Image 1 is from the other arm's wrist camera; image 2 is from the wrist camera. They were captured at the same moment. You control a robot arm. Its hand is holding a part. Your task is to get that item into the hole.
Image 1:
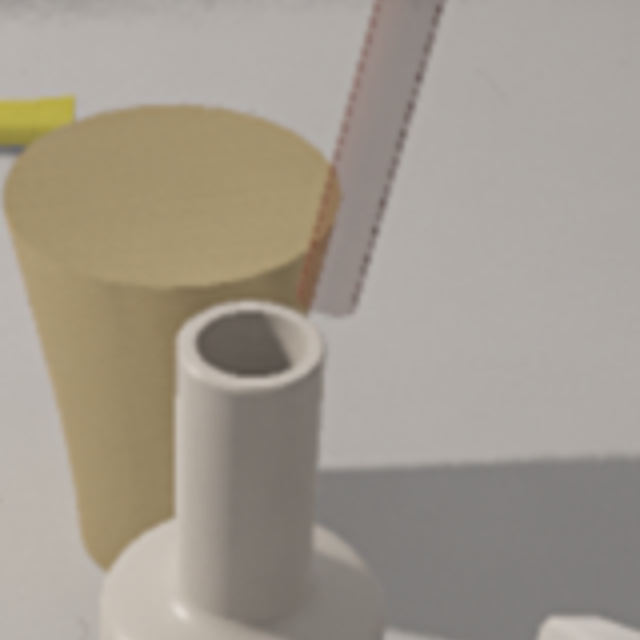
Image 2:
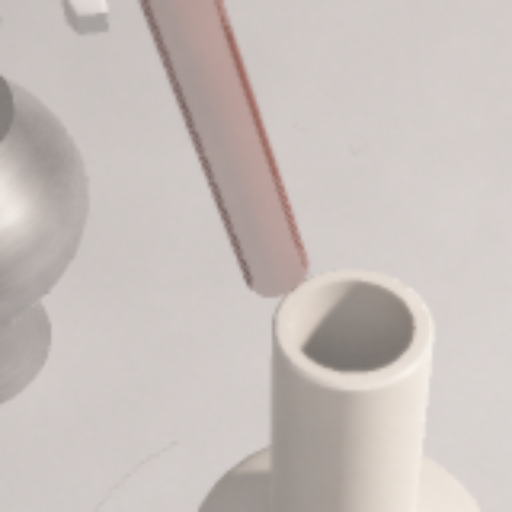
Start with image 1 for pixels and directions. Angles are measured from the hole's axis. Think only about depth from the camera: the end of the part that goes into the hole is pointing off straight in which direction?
Toward the camera
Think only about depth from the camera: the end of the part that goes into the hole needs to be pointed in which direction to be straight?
Away from the camera
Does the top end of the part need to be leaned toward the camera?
Yes
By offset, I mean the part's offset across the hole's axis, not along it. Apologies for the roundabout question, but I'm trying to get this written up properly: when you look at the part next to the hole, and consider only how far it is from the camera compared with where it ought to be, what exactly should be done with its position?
Move it farther from the camera
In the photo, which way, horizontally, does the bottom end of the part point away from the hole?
Left
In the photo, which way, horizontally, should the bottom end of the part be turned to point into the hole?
Right
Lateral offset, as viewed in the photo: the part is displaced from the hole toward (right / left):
Right
